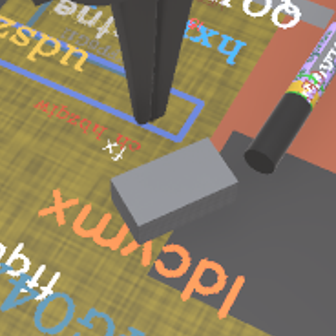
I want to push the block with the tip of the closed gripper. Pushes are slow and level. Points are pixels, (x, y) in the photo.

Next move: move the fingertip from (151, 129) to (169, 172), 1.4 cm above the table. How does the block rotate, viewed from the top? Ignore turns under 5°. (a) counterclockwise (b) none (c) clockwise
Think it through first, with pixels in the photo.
In the photo, it goes mostly down.
The center of mass is at (173, 190). Projected to the push's height, it's at (174, 185).
The push's line passes through the center of mass.
Pushing down, through the center of mass, slides it with almost no turn.
Answer: b
